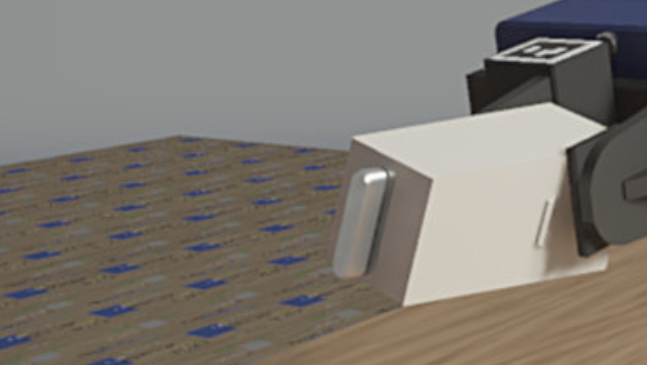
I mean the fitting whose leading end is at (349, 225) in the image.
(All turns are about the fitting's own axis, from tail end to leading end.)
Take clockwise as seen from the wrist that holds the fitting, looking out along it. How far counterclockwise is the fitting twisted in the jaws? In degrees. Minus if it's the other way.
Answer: 16
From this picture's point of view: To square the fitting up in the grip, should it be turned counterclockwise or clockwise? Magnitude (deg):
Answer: counterclockwise, 16°
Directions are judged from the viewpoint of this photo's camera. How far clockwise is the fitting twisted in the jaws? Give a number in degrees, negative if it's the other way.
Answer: 16
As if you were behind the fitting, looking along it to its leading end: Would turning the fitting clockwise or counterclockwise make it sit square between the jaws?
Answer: clockwise
